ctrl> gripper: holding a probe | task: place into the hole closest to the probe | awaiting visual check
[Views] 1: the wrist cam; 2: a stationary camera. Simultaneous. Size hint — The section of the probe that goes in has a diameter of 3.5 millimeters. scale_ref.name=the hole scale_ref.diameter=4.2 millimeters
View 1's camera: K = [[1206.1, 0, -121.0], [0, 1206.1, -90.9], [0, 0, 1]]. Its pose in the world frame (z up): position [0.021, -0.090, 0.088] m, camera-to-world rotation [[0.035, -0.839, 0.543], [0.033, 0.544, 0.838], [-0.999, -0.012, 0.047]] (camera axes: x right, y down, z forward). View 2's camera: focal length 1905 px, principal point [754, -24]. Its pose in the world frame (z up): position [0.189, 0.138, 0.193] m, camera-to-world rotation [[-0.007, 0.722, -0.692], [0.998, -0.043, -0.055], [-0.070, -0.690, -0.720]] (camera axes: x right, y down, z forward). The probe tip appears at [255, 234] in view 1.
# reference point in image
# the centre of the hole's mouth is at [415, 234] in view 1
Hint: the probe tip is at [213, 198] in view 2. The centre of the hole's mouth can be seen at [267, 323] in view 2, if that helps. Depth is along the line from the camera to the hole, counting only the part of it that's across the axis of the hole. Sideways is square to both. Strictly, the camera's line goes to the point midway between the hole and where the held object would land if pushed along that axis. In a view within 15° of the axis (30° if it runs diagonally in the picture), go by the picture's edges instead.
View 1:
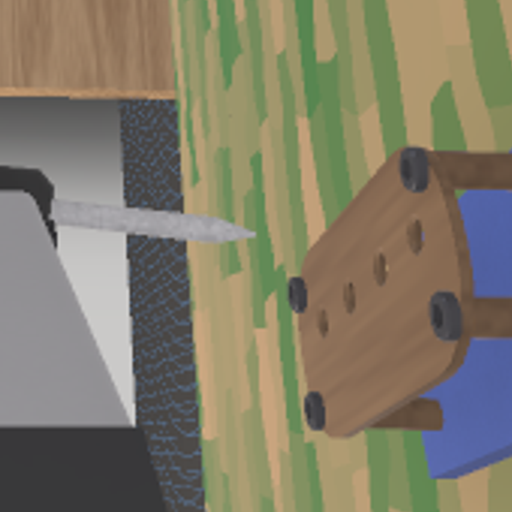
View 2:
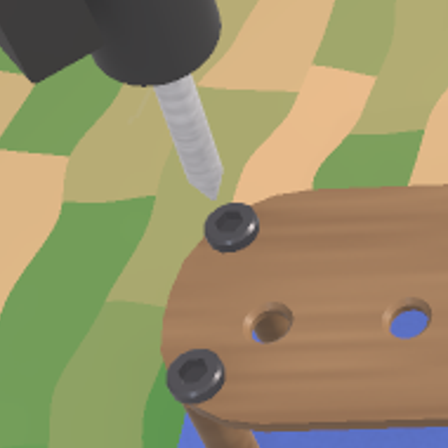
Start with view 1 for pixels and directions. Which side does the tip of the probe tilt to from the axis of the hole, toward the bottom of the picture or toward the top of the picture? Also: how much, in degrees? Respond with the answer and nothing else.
Down, 5°

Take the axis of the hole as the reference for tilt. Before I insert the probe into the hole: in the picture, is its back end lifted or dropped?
Lifted

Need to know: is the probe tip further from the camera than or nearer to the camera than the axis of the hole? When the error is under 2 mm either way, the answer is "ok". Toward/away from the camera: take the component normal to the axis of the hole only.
ok

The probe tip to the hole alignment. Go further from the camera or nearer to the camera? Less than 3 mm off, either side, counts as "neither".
neither

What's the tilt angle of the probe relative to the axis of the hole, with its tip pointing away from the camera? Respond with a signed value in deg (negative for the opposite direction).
-9

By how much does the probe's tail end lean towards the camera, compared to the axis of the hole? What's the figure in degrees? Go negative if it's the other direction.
-9
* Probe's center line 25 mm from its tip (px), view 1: [69, 213]
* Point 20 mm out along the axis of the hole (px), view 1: [264, 230]
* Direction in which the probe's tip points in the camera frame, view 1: [0.97, 0.06, -0.23]
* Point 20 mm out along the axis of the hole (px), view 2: [217, 211]
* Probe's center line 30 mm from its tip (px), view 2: [154, 28]
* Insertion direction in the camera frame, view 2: [0.07, 0.69, 0.72]
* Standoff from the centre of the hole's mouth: 21.3 mm
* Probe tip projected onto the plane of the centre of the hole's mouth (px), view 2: [268, 318]
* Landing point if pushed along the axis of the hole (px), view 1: [416, 238]
